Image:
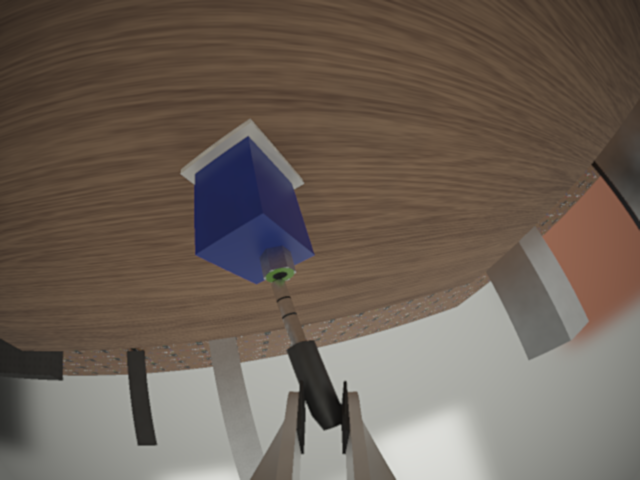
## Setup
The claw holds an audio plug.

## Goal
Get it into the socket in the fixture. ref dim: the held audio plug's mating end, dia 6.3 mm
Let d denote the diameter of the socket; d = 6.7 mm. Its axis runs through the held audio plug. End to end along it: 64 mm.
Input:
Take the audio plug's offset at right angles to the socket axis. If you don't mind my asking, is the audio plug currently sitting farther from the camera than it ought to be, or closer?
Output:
farther
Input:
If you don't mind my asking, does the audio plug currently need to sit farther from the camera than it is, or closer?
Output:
closer
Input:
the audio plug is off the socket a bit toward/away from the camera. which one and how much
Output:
away, 4 mm
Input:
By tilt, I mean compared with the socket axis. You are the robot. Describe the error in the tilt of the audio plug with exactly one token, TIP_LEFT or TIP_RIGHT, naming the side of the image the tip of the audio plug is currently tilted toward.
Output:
TIP_LEFT
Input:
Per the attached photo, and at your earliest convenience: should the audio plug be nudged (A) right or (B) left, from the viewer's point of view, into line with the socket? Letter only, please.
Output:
A
